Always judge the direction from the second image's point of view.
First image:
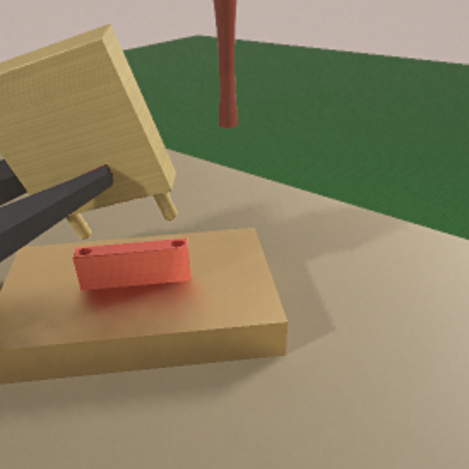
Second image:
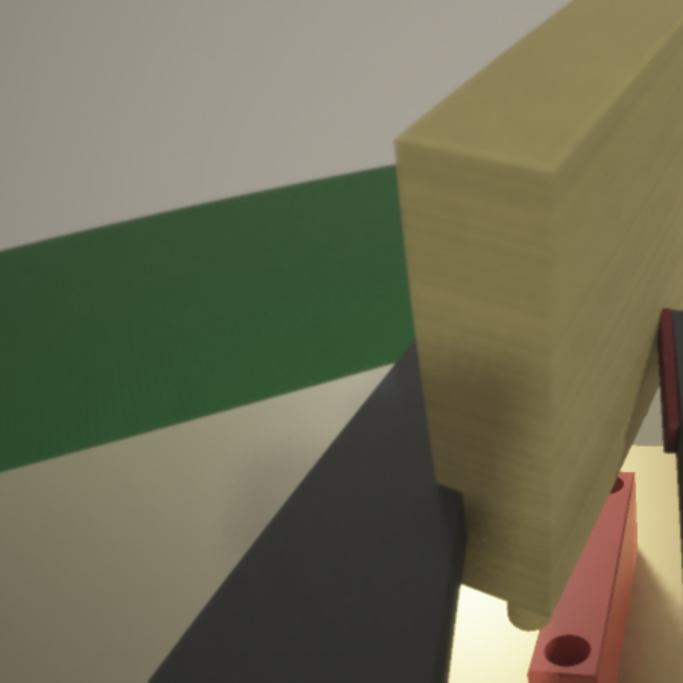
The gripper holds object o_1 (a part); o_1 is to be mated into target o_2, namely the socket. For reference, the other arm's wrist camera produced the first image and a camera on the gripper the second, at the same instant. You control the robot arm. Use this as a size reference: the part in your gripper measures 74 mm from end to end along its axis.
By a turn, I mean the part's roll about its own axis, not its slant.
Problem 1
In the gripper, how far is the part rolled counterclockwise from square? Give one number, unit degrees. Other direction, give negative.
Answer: -20
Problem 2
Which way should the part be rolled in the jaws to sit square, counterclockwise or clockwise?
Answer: Counterclockwise
